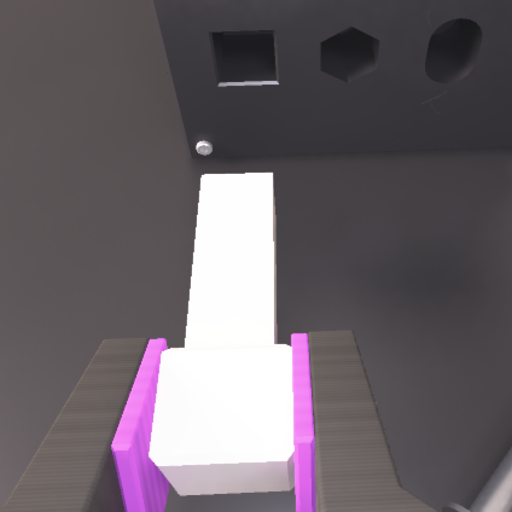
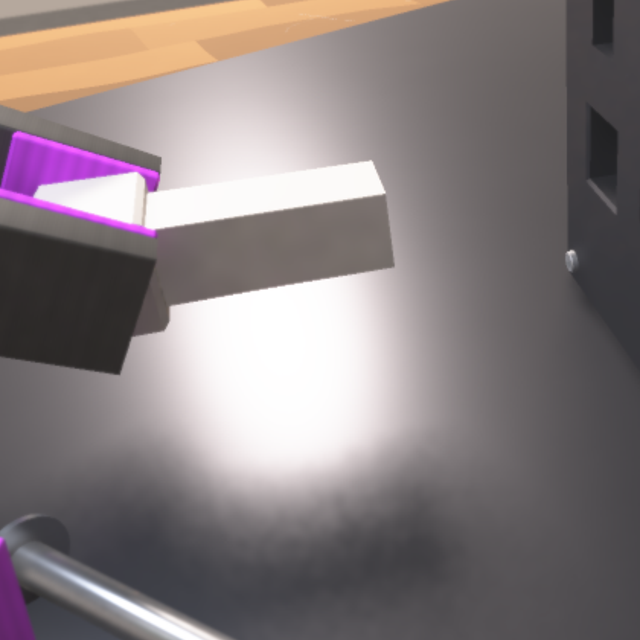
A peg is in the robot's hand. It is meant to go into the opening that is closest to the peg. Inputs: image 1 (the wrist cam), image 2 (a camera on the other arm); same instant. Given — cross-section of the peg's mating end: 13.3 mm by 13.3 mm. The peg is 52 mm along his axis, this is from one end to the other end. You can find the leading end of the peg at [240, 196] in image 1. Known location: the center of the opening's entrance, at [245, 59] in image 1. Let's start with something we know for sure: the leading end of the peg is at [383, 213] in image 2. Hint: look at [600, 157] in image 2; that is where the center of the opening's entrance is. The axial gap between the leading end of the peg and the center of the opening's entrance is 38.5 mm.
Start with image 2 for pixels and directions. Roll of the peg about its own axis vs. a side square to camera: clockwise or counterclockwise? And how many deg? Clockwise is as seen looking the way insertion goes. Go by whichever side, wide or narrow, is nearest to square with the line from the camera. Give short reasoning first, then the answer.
Across its tip, its midline runs from [378, 176] to [387, 248]
Square to the camera, that would run from [375, 173] to [390, 253]
So it's rolled about 26° clockwise
Answer: clockwise, 26°
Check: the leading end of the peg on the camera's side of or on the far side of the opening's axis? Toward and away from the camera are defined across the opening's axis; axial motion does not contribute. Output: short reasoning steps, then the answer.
Image 2: tip at [383, 213], opening at [600, 157]
Image 1: tip at [240, 196], opening at [245, 59]
Let g be the gap along the axis, d the offset away from image 2's camera, and s the offset downward in image 2
s ≈ 3.6 mm
In image 2 it looks 37.0 mm out along the axis: 0.94 g + 0.33 d = 37.0
In image 1 it looks 0.1 mm across the axis (right is positive): -0.84 d + 0.54 s = 0.1
Solving: g = 38.6 mm, d = 2.2 mm
Answer: far side
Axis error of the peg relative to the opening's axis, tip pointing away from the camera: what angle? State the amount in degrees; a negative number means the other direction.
0
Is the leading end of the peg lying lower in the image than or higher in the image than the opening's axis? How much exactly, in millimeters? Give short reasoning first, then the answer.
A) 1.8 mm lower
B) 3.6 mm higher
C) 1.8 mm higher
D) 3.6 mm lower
Tip at [383, 213], opening at [600, 157]
Gap along the axis ≈ 38.5 mm
Pushed straight in, it lands at [599, 178]
Its miss has a component of 20.9 px down in the image
Scale that way ≈ 5.8 px/mm
Offset = 20.9 / 5.8 = 3.6 mm
Answer: D
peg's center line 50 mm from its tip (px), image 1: [229, 463]
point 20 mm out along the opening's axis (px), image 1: [243, 117]
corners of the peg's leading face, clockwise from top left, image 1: [201, 174], [272, 172], [275, 216], [211, 218]
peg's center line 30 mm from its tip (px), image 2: [195, 243]
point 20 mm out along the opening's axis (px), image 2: [489, 174]
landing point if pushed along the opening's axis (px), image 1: [245, 74]
